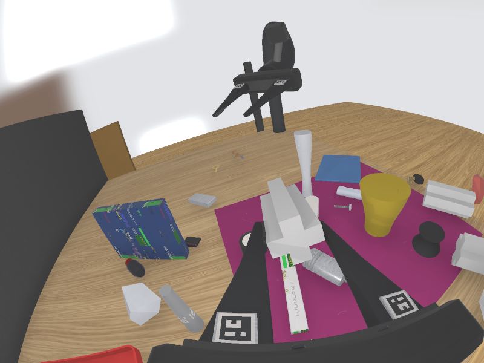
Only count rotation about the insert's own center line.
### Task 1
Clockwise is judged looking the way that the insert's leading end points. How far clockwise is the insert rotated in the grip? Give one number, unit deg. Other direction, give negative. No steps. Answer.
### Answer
-21.3
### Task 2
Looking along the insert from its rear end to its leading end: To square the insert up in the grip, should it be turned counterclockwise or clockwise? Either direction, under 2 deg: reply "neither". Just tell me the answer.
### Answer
Clockwise
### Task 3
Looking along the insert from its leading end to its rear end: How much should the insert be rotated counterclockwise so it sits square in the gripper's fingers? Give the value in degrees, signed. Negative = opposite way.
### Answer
21.3
